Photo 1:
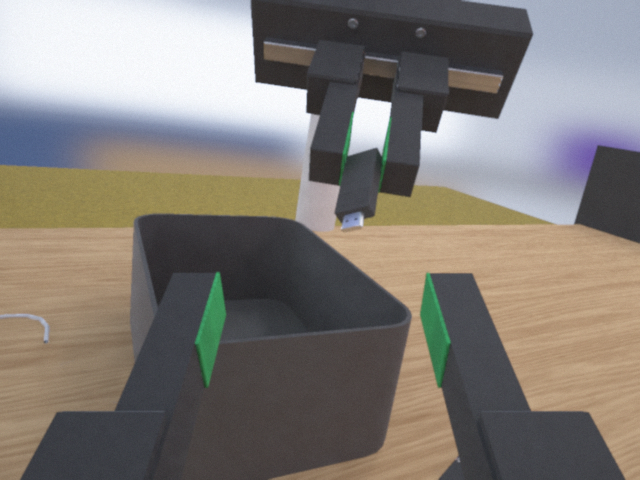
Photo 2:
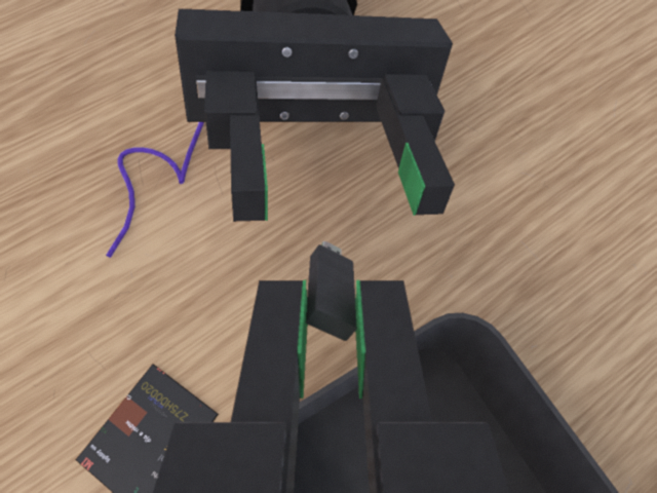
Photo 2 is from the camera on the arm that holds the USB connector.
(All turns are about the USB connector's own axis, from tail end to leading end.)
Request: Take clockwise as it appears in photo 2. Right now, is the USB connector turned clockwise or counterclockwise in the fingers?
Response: Clockwise
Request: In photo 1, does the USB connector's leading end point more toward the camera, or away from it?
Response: Toward
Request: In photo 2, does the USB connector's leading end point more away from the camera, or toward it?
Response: Away
